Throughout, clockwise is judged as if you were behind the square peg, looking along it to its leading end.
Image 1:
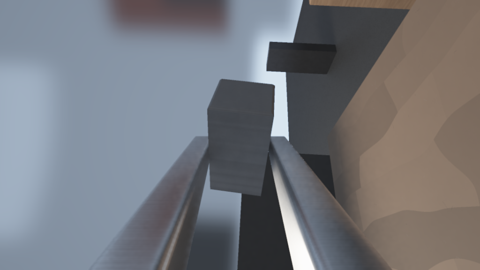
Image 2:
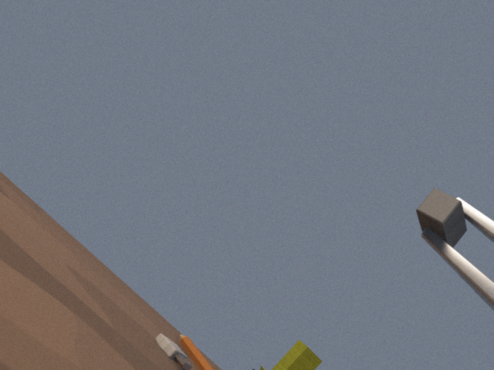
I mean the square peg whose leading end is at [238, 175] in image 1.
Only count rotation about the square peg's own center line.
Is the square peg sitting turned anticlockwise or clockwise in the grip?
Clockwise

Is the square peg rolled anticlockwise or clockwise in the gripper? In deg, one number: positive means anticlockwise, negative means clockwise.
-7

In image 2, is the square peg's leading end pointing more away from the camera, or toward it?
Toward
